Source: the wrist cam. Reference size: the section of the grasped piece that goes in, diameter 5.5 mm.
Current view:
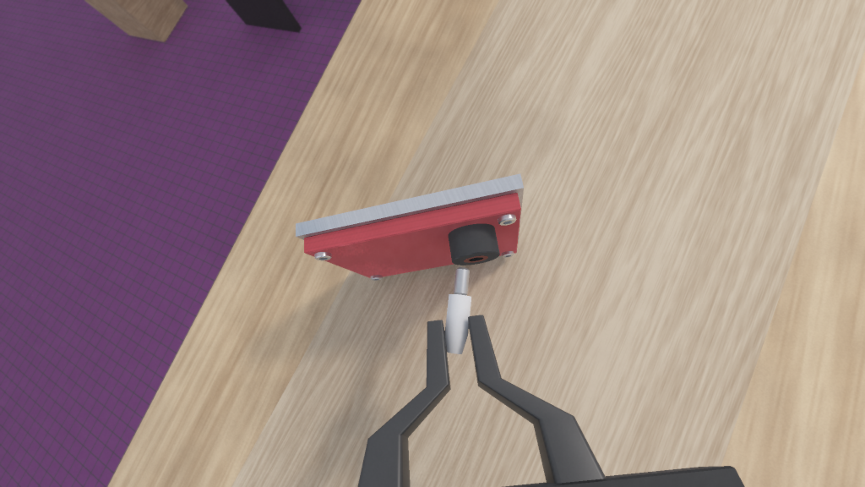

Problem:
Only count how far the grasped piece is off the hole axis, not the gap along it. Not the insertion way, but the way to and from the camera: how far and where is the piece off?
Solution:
4 mm too close to the camera
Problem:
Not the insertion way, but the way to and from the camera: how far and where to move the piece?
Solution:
4 mm farther from the camera
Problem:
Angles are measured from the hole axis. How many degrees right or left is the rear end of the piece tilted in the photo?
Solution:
15° left.
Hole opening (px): (475, 259)
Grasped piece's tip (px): (463, 268)
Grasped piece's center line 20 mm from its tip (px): (457, 319)
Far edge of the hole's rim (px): (476, 260)
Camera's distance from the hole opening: 13.4 cm
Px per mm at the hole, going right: 2.4
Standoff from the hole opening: 4 mm
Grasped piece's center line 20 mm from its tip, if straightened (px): (471, 318)
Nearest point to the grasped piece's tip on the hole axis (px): (477, 268)
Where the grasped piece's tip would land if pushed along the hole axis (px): (461, 259)
